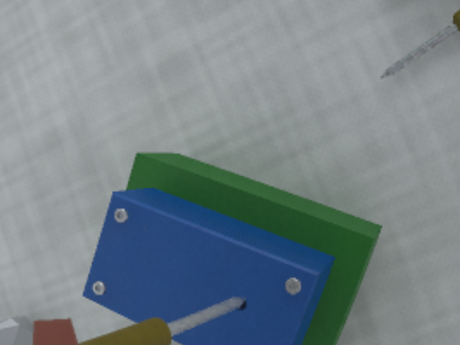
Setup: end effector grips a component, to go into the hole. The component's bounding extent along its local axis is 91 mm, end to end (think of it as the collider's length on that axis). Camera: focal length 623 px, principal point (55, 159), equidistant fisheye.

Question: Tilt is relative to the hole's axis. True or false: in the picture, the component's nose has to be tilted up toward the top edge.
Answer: False

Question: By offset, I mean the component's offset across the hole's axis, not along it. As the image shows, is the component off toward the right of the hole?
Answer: Yes

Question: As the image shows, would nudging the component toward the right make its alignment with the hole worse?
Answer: Yes

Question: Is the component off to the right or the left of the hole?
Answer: It's off to the right.

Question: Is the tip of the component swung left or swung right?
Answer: It's swung right.

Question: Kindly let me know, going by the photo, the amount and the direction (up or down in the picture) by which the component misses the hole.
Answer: Up, 3.9 mm
